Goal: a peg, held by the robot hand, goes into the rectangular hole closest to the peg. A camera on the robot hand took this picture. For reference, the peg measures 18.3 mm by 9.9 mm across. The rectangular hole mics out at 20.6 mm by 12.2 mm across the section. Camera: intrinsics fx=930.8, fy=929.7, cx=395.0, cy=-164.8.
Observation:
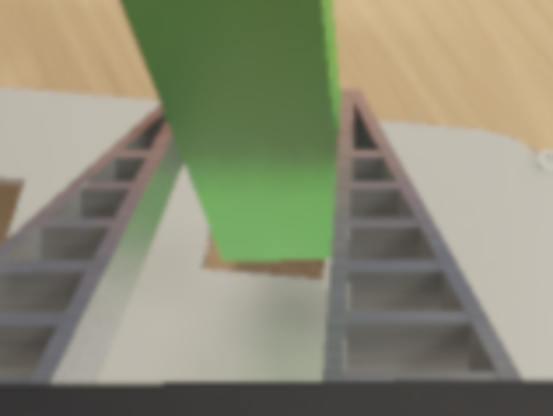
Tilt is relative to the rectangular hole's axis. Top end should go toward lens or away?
toward

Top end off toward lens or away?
away

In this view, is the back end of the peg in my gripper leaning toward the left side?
Yes

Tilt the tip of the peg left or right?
Left

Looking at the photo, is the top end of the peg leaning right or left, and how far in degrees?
Left, 2°

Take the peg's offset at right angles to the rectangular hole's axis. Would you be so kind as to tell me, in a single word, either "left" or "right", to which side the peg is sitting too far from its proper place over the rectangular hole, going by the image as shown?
right

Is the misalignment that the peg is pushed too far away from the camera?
No

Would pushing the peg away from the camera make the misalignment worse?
No

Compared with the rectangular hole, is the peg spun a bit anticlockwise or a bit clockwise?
anticlockwise

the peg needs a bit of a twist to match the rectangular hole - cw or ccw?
cw

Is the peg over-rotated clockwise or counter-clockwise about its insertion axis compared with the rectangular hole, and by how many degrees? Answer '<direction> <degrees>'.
counter-clockwise 5
